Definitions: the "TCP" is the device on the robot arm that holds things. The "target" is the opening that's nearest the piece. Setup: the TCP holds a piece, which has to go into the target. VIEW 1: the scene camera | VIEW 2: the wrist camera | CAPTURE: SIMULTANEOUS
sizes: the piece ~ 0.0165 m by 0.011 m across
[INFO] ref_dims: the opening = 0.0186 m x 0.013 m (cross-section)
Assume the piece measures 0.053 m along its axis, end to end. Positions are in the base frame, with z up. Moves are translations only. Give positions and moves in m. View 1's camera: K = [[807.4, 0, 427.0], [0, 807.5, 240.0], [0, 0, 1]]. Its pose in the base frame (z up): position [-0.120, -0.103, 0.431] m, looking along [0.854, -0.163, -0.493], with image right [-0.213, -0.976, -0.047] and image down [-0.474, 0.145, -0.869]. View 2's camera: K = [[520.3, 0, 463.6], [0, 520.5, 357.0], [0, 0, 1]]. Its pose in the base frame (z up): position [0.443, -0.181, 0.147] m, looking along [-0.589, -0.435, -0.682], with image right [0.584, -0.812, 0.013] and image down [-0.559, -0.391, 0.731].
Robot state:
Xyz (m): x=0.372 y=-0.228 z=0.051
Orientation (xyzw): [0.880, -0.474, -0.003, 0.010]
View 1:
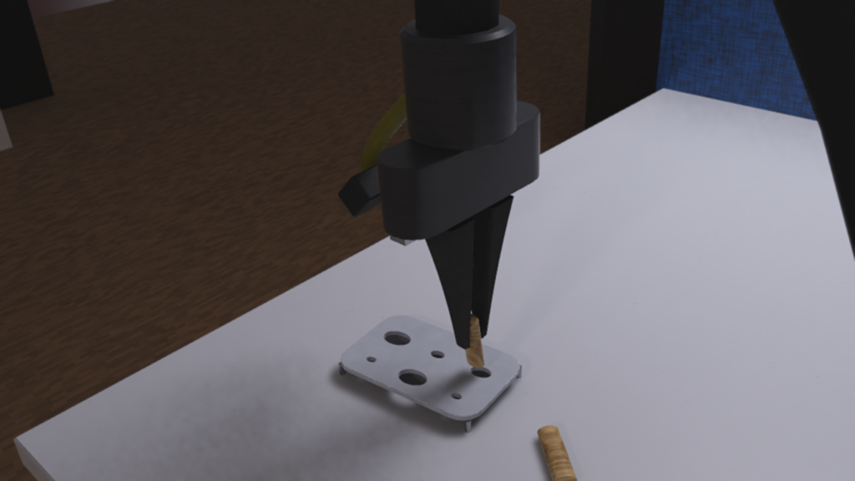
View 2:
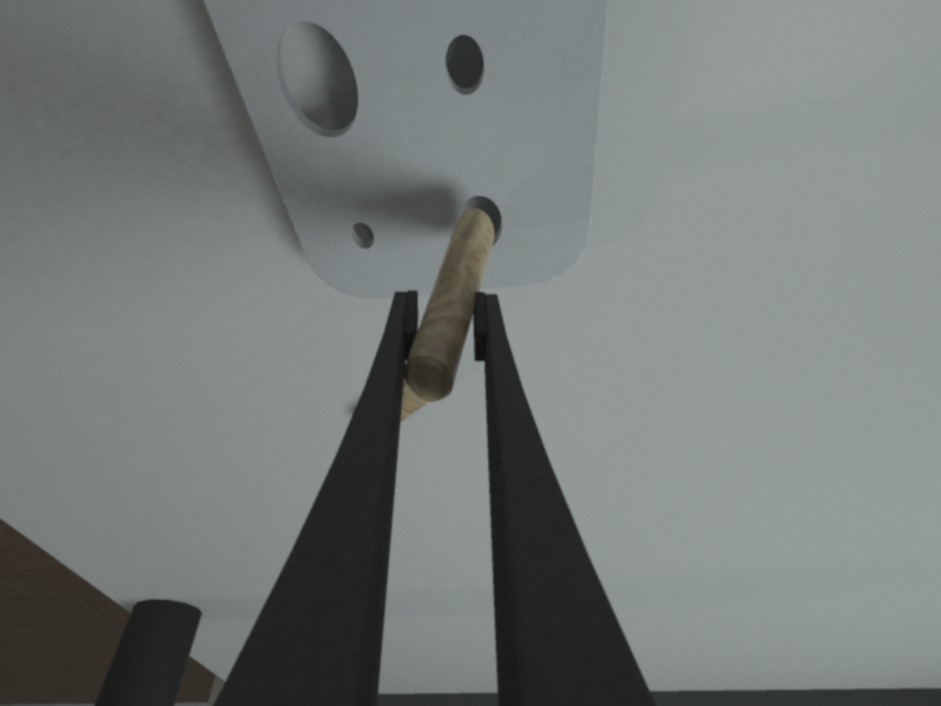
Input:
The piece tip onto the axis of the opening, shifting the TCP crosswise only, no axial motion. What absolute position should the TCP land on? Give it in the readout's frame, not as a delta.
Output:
x=0.370 y=-0.232 z=0.051
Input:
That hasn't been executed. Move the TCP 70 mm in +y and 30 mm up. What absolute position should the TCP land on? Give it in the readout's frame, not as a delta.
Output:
x=0.372 y=-0.158 z=0.081
